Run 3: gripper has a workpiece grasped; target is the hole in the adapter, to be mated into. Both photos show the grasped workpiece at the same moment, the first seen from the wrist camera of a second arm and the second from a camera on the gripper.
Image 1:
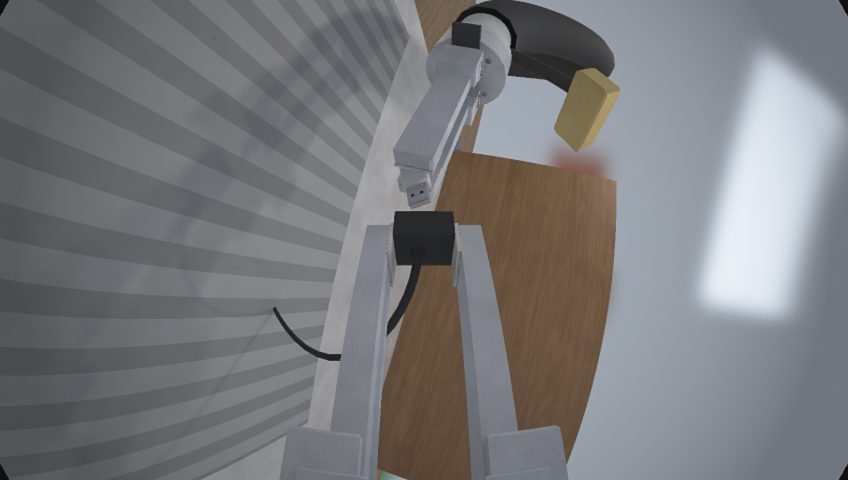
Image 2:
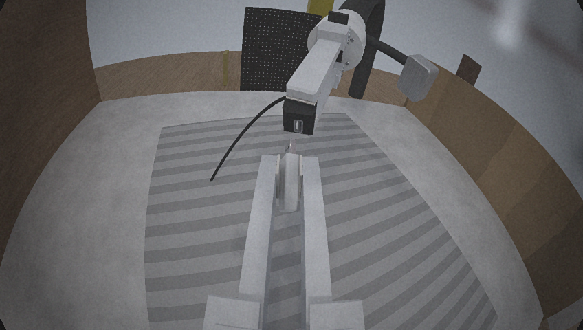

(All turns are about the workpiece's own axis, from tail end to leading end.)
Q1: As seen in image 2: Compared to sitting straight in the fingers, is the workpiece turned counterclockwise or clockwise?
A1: clockwise
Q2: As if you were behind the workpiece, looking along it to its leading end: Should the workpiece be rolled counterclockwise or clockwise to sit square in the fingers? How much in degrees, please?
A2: counterclockwise, 18.6°
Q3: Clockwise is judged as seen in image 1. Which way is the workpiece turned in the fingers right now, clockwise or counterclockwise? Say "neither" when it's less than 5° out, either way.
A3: counterclockwise
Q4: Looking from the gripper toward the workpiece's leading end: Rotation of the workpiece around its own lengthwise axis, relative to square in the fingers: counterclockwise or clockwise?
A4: clockwise
